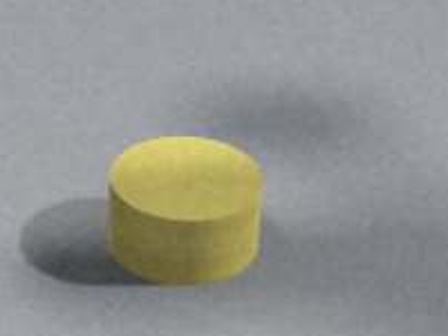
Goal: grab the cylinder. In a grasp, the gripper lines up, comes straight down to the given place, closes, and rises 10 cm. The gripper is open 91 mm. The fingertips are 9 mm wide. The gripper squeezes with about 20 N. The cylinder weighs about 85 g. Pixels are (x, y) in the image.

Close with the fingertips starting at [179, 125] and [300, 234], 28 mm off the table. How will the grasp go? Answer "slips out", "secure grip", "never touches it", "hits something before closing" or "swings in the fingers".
slips out
